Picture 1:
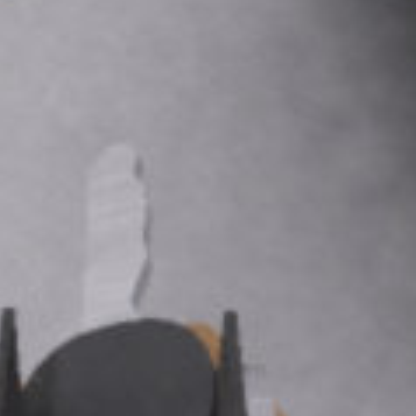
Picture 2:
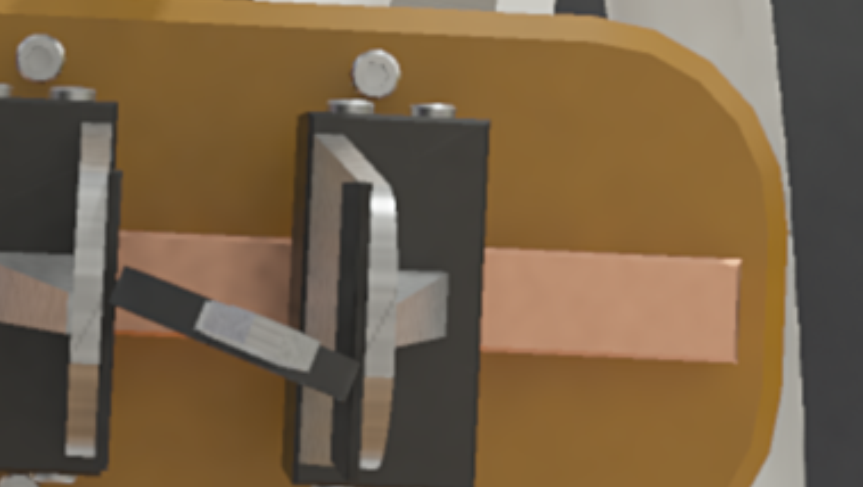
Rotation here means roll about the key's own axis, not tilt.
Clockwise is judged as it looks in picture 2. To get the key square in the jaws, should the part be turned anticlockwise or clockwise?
anticlockwise
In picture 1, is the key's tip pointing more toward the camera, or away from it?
away
